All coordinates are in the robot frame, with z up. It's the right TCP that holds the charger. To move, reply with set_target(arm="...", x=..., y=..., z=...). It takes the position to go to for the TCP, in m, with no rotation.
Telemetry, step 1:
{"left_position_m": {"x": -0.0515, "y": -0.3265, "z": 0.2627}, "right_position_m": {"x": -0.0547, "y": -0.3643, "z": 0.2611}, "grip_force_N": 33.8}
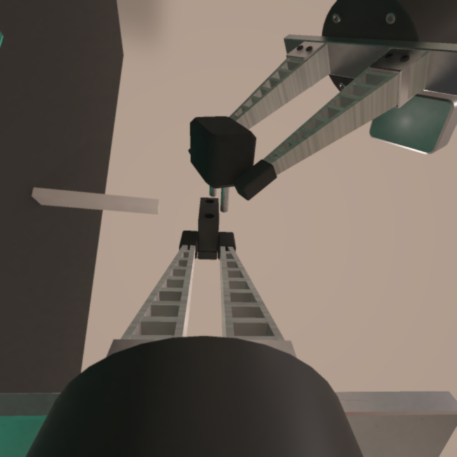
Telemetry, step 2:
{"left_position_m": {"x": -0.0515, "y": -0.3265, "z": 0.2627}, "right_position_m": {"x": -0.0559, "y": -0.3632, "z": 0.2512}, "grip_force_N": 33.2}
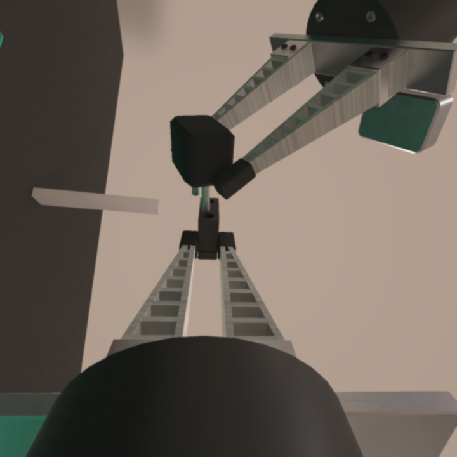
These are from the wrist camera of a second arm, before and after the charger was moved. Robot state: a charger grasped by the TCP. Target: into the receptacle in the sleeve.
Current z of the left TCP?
0.2627 m
